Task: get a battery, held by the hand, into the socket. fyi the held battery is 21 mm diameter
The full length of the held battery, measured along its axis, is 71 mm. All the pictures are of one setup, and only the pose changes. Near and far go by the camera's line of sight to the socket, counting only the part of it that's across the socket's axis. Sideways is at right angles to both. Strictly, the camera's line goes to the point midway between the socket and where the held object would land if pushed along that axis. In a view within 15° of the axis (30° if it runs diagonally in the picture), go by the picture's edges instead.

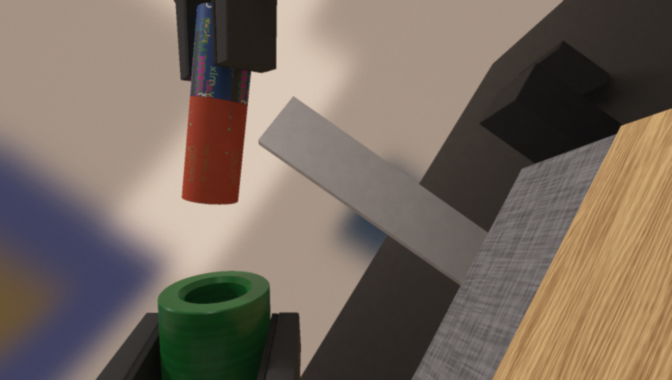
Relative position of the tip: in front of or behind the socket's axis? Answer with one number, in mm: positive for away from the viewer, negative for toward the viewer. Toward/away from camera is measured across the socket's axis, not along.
14.1

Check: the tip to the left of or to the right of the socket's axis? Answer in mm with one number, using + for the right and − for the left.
-0.8

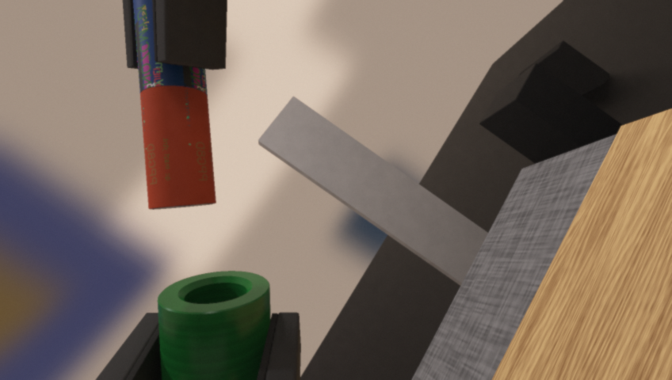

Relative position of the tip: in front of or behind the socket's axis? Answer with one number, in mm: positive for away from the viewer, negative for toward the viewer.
-2.4

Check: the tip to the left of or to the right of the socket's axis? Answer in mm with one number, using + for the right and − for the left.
-9.5

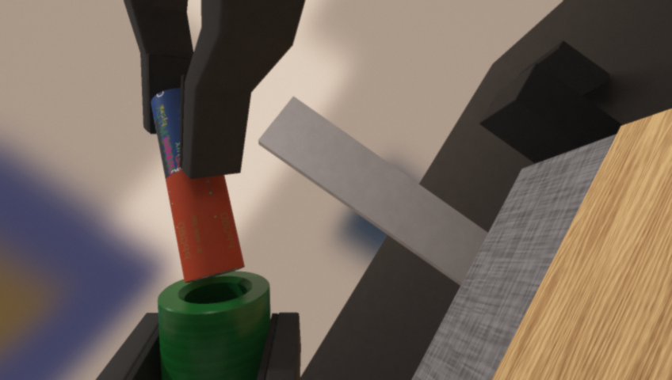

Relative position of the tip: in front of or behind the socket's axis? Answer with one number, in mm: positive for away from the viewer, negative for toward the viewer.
-0.2

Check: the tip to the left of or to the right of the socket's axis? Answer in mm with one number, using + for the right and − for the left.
0.0

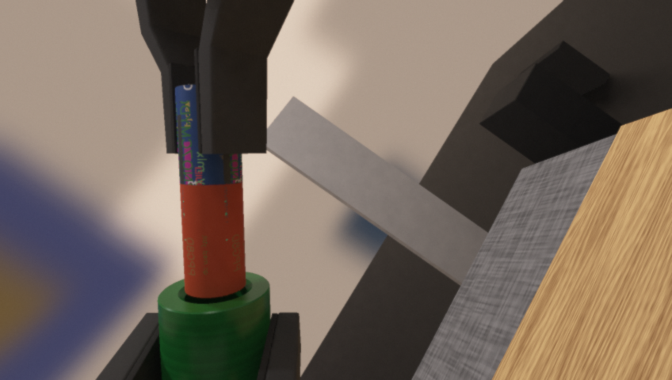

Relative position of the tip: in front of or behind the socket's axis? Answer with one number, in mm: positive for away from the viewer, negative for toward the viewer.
0.0

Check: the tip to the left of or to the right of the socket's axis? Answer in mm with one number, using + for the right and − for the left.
0.0

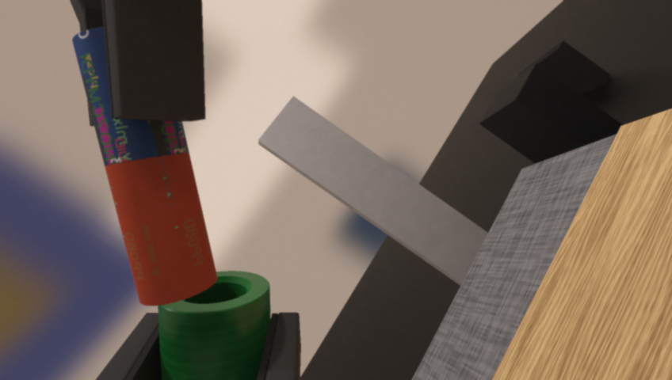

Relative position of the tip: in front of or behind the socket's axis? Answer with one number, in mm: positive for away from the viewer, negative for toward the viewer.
-22.5

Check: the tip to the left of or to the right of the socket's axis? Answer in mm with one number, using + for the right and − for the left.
-10.8

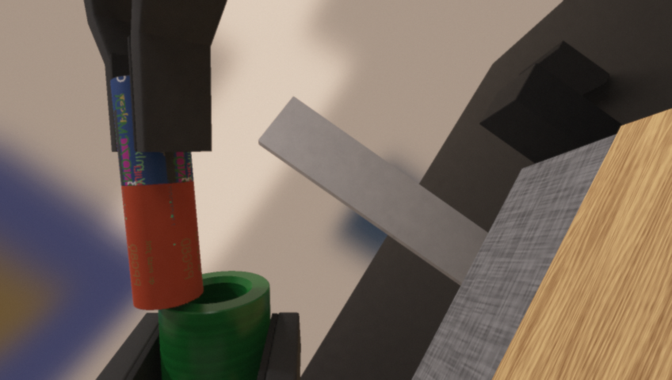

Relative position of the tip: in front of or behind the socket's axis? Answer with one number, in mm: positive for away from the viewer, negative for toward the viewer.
-5.7

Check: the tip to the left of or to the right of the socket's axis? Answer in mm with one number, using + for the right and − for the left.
-15.0

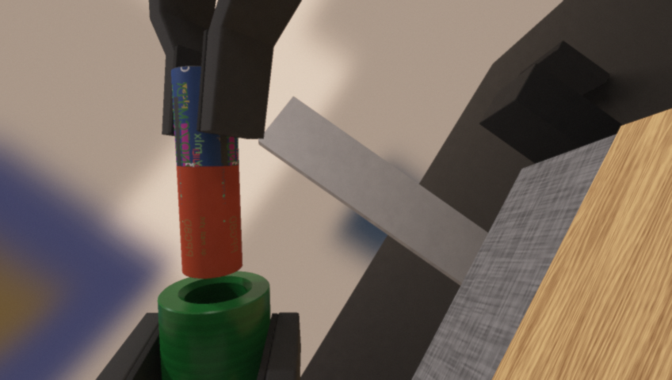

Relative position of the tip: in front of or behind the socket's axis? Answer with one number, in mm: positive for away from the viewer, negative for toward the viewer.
2.6

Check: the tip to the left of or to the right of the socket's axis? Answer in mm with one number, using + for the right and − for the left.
-0.8

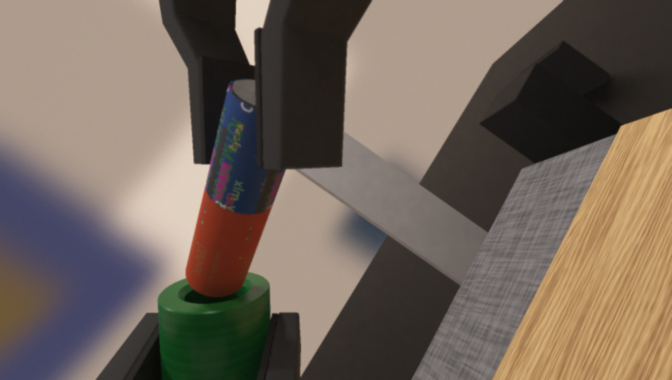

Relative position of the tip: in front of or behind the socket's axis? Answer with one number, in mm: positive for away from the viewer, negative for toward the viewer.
-0.1

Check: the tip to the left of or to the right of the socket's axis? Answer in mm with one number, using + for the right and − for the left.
0.2
